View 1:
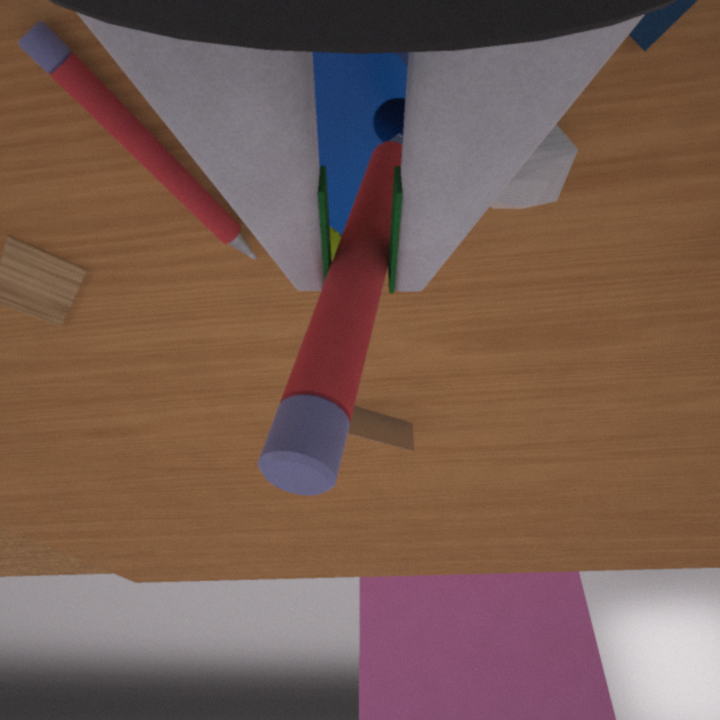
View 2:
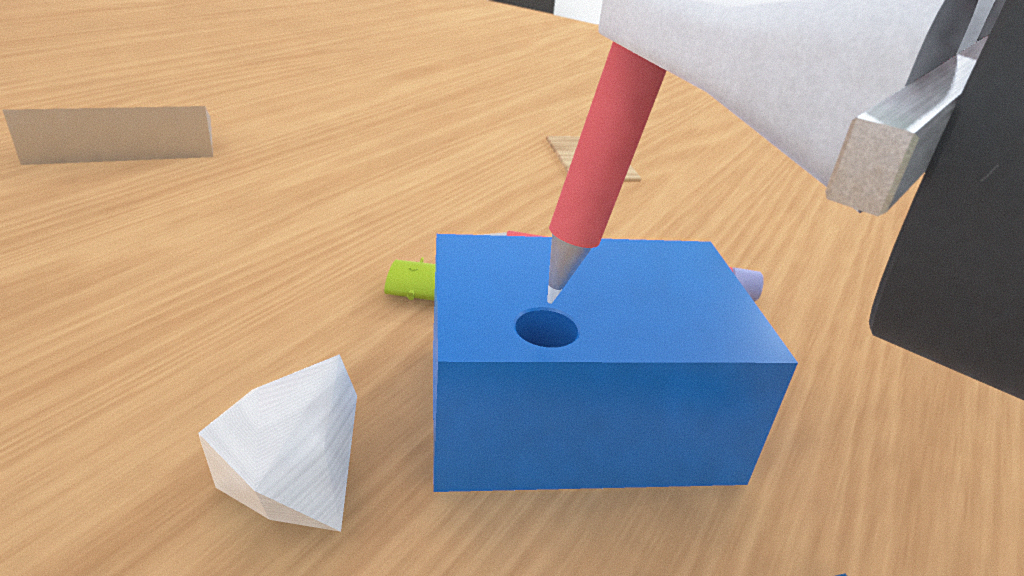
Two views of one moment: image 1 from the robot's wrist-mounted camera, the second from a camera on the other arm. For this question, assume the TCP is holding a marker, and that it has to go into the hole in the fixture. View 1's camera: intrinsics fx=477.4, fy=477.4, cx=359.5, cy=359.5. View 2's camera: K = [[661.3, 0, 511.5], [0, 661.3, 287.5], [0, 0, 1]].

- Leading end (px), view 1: (399, 135)
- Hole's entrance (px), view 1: (397, 123)
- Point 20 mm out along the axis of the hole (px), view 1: (400, 157)
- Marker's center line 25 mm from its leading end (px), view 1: (388, 172)
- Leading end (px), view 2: (549, 302)
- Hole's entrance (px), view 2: (546, 326)
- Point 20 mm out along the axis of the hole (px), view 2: (556, 258)
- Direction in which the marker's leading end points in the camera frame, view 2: [-0.28, 0.84, 0.46]
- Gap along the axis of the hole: 7.6 mm
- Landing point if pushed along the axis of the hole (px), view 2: (546, 327)
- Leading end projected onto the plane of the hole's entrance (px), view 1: (398, 123)
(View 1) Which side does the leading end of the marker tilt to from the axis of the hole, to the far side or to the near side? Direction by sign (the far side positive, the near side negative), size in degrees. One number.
+7
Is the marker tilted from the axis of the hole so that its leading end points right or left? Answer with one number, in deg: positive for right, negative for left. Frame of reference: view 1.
+9
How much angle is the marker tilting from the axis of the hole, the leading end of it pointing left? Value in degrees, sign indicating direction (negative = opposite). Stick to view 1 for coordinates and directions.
-9
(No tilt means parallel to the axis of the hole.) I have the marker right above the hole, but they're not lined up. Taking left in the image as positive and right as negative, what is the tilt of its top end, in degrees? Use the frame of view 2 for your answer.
-11°
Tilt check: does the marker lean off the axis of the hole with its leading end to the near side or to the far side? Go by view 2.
Near side
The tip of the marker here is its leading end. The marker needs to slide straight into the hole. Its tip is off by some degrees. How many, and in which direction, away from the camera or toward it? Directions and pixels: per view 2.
6 degrees, toward the camera.
